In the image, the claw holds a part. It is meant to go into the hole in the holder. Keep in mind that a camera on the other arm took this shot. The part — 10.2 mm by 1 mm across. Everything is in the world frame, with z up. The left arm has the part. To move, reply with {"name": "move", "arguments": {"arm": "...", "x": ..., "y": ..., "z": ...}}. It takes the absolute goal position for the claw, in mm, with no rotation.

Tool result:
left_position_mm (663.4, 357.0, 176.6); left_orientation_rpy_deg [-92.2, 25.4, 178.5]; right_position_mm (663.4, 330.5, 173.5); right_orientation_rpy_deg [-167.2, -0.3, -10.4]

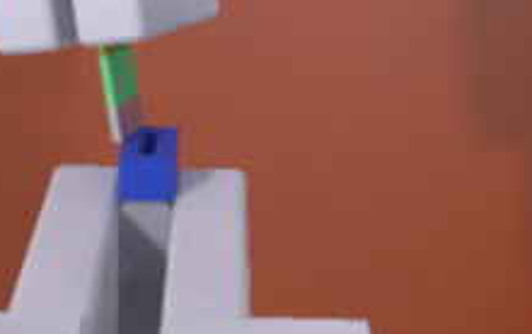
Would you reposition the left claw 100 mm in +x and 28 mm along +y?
{"name": "move", "arguments": {"arm": "left", "x": 763.4, "y": 385.0, "z": 176.6}}

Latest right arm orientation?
[-167.2, -0.3, -10.4]
